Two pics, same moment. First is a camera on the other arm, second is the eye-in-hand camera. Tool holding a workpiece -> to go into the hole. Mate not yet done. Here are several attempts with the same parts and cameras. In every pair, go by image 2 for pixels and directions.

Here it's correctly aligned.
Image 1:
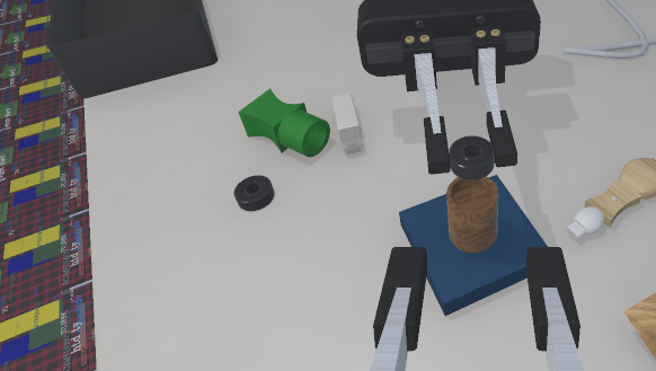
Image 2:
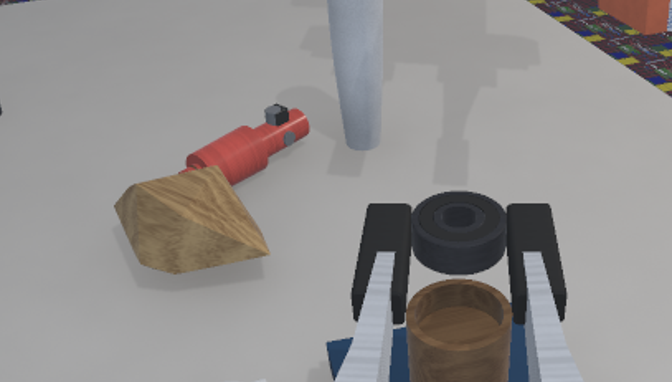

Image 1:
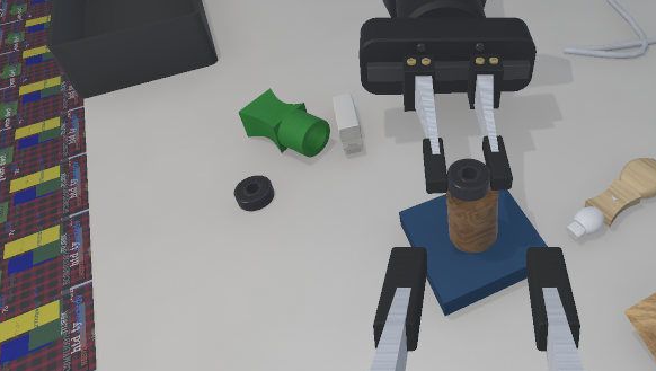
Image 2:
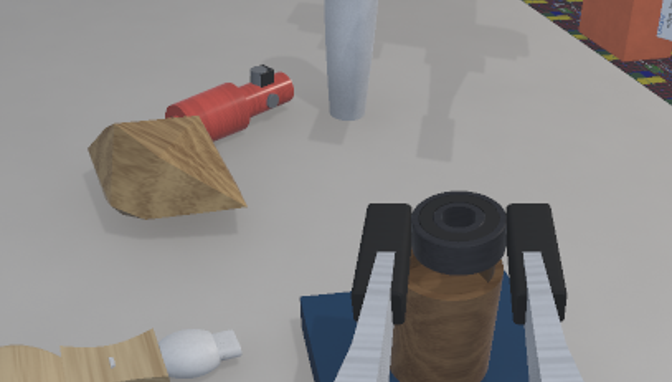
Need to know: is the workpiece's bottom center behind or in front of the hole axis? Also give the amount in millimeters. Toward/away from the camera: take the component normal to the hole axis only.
in front, 0.2 mm
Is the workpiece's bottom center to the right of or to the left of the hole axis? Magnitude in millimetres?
right, 2.0 mm
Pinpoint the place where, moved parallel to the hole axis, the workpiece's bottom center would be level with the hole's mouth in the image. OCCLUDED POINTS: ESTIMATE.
(456, 265)
